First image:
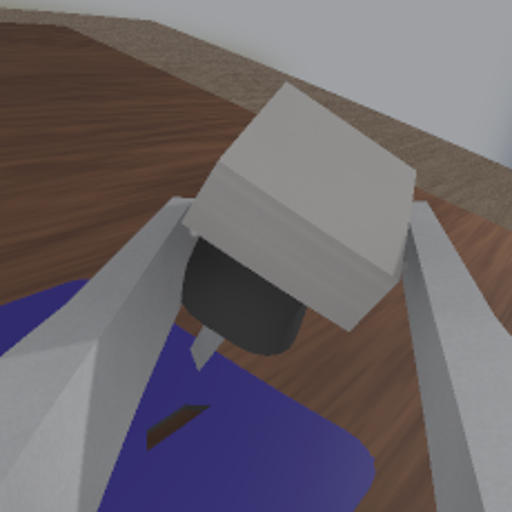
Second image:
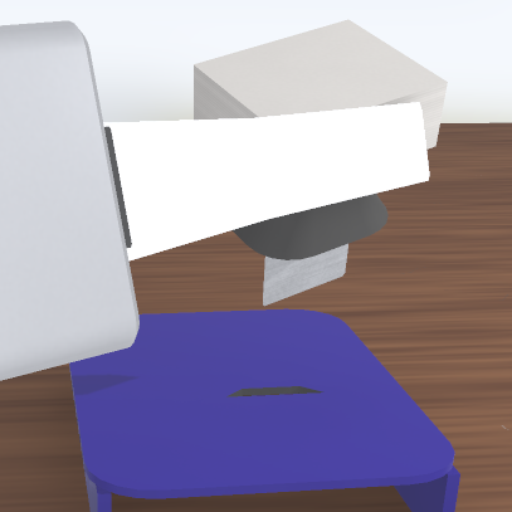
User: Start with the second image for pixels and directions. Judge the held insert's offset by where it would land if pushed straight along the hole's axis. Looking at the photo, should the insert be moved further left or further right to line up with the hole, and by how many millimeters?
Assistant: Further left, 4.8 mm

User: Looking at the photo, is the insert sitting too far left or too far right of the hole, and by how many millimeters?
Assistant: Too far right, 4.8 mm

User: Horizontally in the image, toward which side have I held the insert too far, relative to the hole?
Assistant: The right.

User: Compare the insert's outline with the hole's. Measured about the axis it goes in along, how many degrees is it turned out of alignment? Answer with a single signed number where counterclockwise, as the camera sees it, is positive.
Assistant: +21 degrees

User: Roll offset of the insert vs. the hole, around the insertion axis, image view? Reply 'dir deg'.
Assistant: ccw 21

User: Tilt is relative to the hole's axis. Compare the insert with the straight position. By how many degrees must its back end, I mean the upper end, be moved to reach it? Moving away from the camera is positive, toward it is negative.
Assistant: +20°
